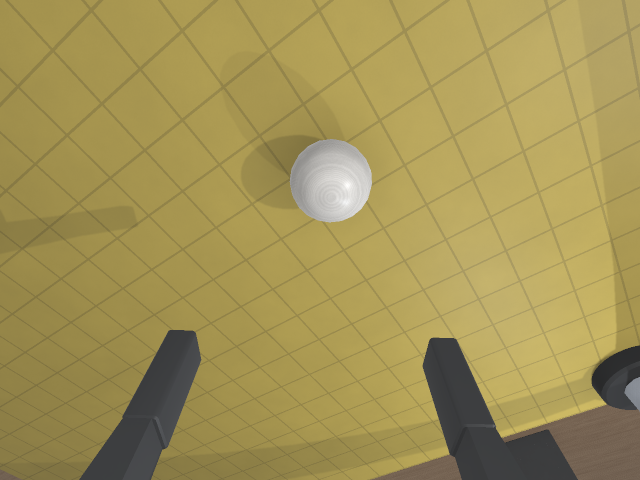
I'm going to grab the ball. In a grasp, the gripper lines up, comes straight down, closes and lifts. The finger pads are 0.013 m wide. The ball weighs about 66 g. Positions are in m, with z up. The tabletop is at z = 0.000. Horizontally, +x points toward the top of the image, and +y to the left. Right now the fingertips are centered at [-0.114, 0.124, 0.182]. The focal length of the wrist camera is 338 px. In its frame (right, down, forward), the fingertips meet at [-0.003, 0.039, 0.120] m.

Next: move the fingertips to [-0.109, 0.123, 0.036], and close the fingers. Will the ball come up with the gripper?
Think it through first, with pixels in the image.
Open fingertips: [263, 184] and [374, 187]
Their height above the table: 0.036 m
Way in: clear.
The fingers overlap it by 0.024 m from their tips.
Width at the pads: 0.057 m
Once gripped, the pads press on it about 10° from head-on.
Weight: about 66 g
Center of mass: [330, 181], 0.002 m horizontally from the middle of where it's gripped
The pads can hold that.
Answer: Yes
